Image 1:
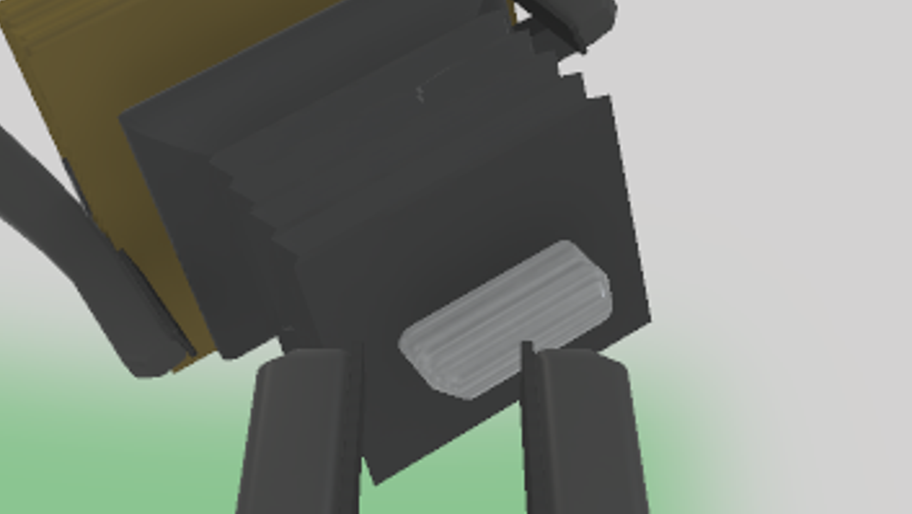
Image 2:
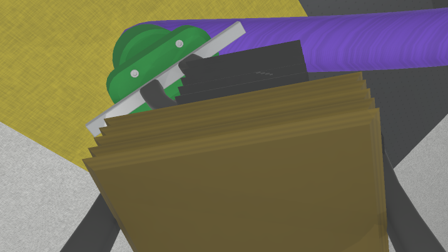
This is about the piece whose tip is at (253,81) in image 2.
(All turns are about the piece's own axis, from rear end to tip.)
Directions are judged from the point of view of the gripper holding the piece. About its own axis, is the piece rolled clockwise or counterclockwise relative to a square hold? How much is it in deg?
12 degrees counterclockwise
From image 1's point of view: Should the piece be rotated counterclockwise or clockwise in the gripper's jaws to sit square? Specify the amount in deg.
12 degrees counterclockwise
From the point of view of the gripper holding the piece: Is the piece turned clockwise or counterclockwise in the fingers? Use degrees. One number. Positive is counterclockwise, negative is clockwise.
12
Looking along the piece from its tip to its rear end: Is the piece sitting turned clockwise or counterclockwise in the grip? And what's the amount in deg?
12 degrees clockwise
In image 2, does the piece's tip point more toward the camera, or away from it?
Away
